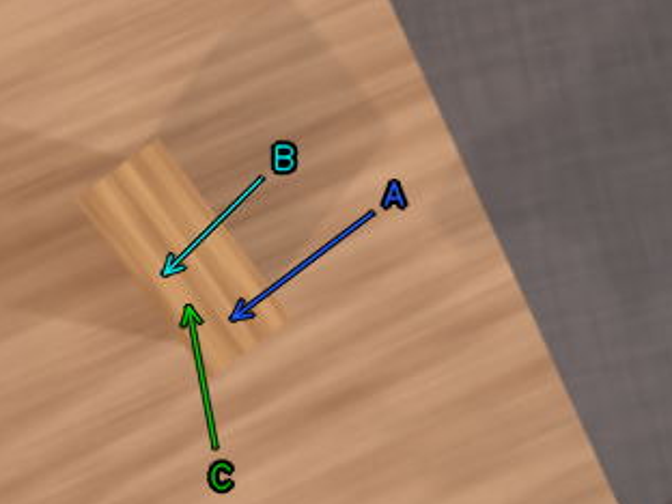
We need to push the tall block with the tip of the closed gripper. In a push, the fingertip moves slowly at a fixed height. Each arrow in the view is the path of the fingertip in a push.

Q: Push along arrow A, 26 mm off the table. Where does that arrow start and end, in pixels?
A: From (372, 213) to (233, 318)

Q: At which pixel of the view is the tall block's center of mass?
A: (180, 257)

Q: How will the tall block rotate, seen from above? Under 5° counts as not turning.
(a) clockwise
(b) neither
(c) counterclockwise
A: a
